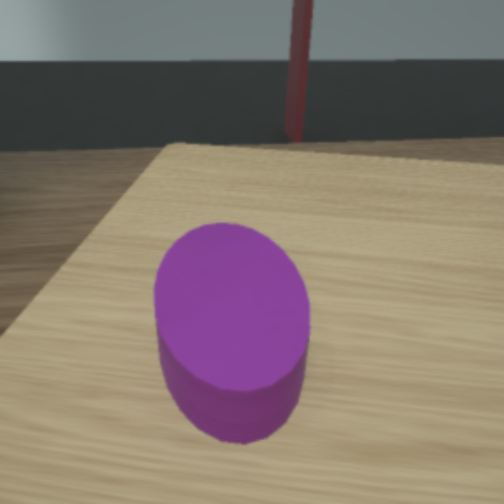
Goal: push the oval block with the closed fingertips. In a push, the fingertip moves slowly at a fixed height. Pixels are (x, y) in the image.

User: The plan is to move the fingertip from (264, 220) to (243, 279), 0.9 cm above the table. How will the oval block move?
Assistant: It slides along with almost no turn.
